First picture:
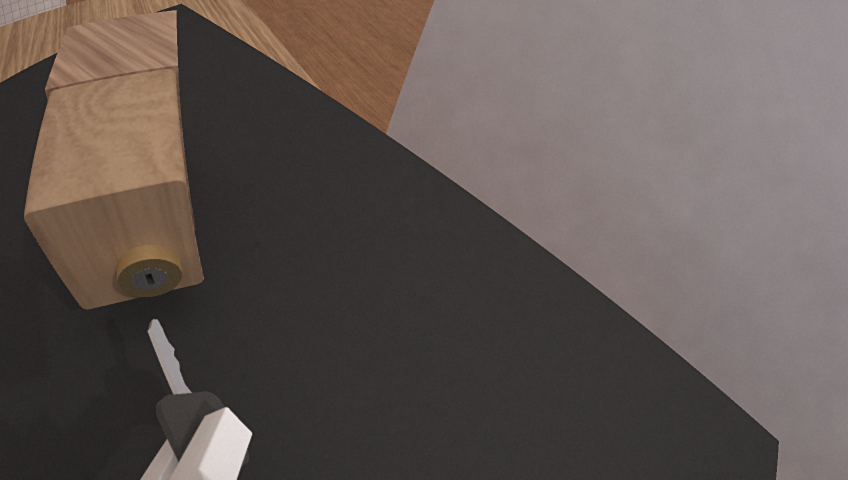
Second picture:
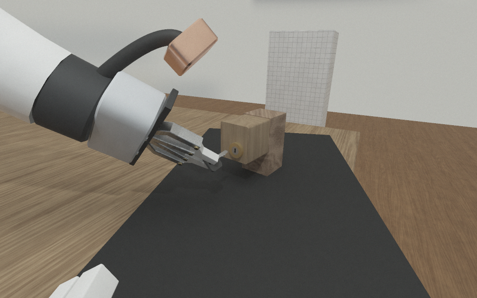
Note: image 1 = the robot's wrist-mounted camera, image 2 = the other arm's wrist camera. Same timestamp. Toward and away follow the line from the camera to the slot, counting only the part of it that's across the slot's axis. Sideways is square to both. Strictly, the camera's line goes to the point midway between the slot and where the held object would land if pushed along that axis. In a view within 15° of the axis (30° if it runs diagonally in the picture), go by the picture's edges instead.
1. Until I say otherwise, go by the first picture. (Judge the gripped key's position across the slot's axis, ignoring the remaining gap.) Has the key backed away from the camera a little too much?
No
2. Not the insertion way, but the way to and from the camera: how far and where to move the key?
4 mm farther from the camera
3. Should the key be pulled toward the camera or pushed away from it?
pushed
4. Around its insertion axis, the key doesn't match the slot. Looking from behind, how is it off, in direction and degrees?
Counter-clockwise by 41.5°
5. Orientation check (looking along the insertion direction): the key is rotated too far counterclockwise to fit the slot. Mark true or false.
True
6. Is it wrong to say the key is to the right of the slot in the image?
Yes
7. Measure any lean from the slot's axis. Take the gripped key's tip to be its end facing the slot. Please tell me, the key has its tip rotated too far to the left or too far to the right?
Too far to the left.
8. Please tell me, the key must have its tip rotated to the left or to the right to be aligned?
To the right.
